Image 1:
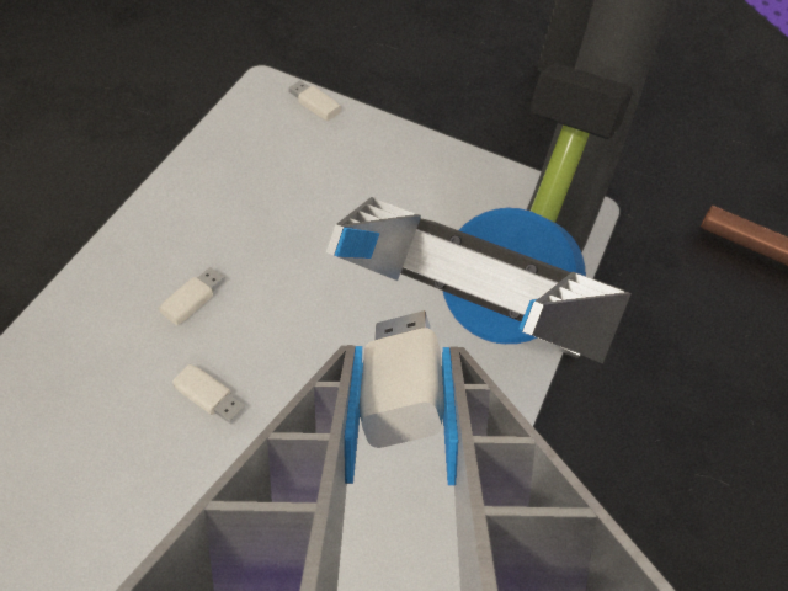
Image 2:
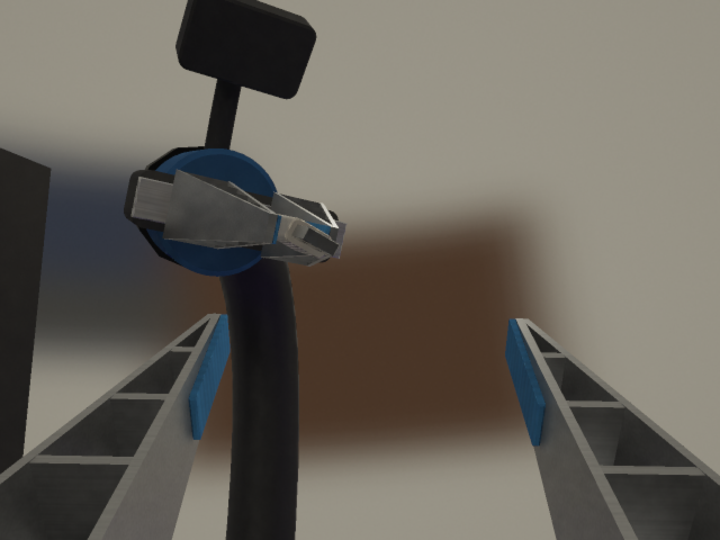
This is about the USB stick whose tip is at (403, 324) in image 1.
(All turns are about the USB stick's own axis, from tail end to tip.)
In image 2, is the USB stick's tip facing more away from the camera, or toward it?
Toward
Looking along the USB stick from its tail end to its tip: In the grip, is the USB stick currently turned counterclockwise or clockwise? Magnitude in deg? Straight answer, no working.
17 degrees counterclockwise
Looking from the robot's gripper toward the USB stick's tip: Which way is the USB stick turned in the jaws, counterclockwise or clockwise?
Counterclockwise
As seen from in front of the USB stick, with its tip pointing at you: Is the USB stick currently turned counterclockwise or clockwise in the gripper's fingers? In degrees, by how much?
17 degrees clockwise
